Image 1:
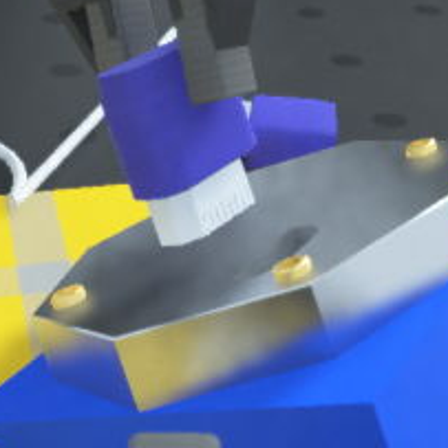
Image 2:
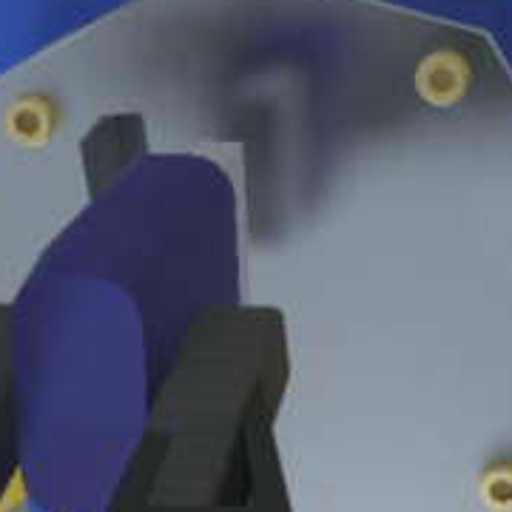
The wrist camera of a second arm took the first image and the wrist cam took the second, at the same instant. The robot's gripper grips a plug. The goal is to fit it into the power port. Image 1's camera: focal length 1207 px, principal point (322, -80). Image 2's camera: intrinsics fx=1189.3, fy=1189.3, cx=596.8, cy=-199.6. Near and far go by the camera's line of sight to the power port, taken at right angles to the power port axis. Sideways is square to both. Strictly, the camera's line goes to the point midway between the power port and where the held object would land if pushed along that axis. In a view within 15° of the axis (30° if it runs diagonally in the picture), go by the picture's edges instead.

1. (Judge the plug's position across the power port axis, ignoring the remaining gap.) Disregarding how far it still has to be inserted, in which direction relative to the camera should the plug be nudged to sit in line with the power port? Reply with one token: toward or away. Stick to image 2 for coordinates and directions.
away

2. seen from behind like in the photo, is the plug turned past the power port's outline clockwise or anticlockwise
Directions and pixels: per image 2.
clockwise

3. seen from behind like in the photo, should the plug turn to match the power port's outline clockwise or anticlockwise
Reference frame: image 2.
anticlockwise
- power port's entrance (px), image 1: (282, 249)
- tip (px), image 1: (214, 220)
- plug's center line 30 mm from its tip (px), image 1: (163, 73)
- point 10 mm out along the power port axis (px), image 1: (264, 199)
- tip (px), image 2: (212, 222)
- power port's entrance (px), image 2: (122, 194)
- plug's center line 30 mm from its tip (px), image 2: (100, 373)
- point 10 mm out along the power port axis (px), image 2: (86, 233)
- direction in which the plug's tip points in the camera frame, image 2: [0.04, -0.14, 0.99]
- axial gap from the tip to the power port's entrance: 6.8 mm
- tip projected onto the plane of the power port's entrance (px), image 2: (231, 196)
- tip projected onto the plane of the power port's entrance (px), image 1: (226, 254)

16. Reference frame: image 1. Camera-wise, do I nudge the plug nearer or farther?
nearer

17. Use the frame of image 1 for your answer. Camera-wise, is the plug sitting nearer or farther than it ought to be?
farther
